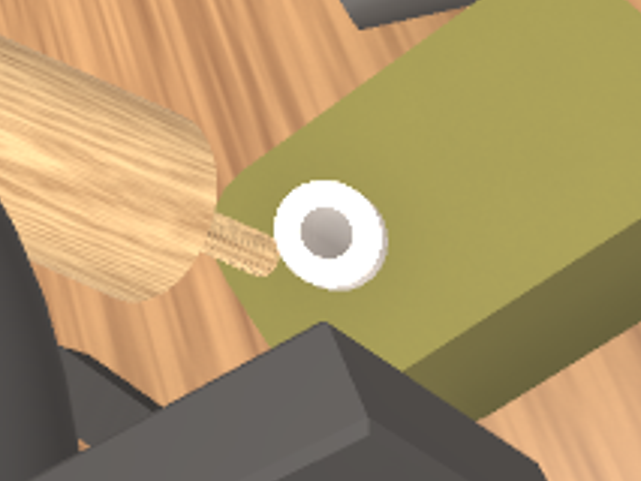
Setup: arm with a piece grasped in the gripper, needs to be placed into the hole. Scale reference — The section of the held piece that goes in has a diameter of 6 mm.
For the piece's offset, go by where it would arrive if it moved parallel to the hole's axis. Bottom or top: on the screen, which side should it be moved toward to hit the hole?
top
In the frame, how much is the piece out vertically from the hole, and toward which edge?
7.1 mm, toward the bottom edge
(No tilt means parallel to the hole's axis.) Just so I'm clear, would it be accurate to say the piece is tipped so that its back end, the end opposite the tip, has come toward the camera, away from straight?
No
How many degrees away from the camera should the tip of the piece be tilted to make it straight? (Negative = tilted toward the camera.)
24.5°
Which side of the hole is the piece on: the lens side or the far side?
the far side
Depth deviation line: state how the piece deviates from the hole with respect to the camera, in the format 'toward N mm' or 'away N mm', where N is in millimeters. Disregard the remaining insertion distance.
away 4.8 mm
